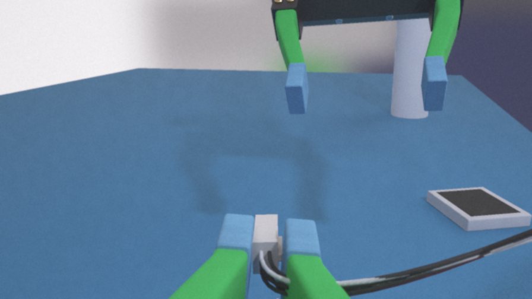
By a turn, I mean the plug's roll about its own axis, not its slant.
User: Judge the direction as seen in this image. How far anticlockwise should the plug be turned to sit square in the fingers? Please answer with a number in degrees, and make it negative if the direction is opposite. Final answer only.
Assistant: -6
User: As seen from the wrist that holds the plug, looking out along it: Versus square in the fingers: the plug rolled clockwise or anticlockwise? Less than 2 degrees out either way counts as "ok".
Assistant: anticlockwise
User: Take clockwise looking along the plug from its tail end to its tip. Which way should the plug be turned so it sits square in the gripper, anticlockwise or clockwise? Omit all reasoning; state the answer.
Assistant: clockwise
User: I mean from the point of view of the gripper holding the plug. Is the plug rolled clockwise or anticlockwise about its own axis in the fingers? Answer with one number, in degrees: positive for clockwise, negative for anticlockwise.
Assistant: -6
